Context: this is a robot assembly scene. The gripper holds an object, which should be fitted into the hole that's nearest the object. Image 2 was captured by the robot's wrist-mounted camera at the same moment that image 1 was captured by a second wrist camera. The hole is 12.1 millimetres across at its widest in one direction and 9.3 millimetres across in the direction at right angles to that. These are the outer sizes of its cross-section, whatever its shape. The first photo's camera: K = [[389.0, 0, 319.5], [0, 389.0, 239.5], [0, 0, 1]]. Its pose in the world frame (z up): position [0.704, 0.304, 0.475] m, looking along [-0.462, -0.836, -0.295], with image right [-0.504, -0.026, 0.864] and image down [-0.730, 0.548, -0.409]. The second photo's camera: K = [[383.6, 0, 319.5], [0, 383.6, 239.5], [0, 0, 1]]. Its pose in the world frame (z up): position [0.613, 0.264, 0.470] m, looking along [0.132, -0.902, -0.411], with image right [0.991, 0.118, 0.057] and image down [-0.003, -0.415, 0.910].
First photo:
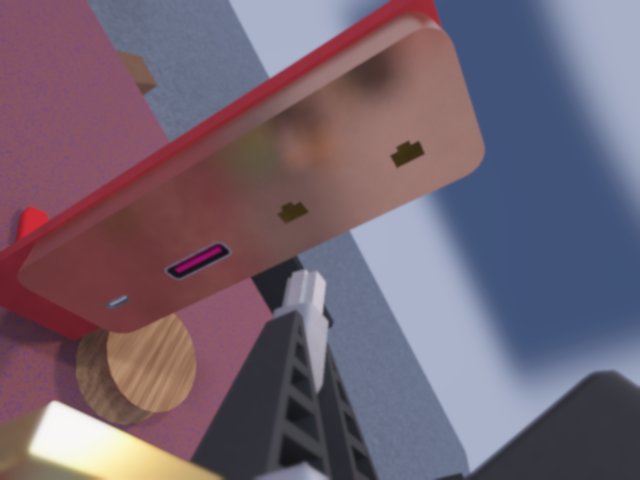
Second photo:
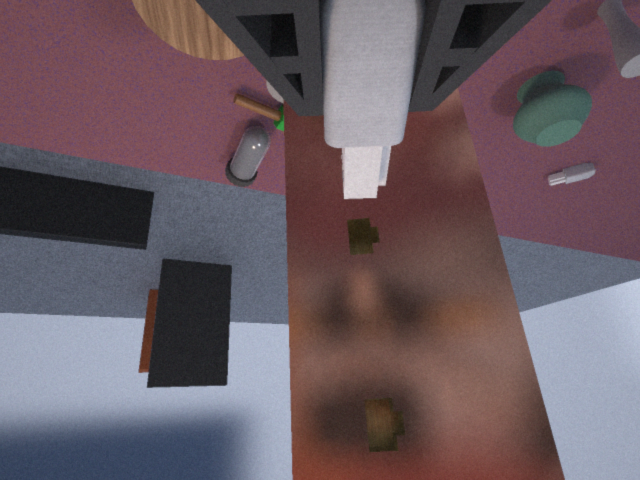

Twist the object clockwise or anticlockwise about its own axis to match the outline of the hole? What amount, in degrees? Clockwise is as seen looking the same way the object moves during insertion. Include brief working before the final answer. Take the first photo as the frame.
Across its tip, its midline runs from (292, 283) to (321, 276)
Matched to the hole, that would run from (293, 283) to (321, 275)
So it's rolled about 2° clockwise
So: anticlockwise, 2 degrees
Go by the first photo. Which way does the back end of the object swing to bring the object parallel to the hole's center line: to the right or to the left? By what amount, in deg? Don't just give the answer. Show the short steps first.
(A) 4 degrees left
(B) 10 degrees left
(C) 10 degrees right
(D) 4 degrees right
Tip at (306, 279)
10 mm back along its center line: (303, 303)
If it were straight, that would be at (308, 302)
The difference has a component of 5.5 px to the left
At about 2.99 px/mm, that's 5.5 / 2.99 = 1.8 mm
Its back end leans asin(1.8 / 10) = 10° that way, so its tip points to the right
So: C
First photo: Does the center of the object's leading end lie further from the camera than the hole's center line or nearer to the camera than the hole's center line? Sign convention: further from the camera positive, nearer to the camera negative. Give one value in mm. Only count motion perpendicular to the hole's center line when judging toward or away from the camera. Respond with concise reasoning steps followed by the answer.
The first photo: tip at (306, 279), hole at (292, 213)
The second photo: tip at (358, 178), hole at (360, 236)
Let g be the gap along the axis, d the offset away from the first photo's camera, and s the offset to the right in the first photo
s ≈ 3.6 mm
In the first photo it looks 23.7 mm out along the axis: 0.65 g + 0.76 d - 0.01 s = 23.7
In the second photo it looks 0.0 mm across the axis (right is positive): -0.91 d - 0.42 s = 0.0
Solving: g = 38.5 mm, d = -1.7 mm
So: -1.7
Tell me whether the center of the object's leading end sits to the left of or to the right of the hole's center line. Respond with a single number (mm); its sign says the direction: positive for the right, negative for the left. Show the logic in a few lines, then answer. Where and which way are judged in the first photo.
Tip at (306, 279), hole at (292, 213)
Gap along the axis ≈ 38.6 mm
Pushed straight in, it lands at (301, 209)
Its miss has a component of 8.4 px to the right
Scale that way ≈ 2.36 px/mm
Offset = 8.4 / 2.36 = 3.6 mm
So: 3.6
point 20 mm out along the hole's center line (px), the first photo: (294, 246)
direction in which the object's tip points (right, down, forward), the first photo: [0.10, -0.71, 0.69]
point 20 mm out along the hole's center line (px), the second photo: (359, 204)
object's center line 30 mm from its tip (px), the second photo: (366, 38)
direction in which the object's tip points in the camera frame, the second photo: [0.04, 0.56, 0.83]
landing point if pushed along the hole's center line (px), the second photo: (360, 247)
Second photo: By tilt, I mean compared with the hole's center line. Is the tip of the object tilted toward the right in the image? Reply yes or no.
no
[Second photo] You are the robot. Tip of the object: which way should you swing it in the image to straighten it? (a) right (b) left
a
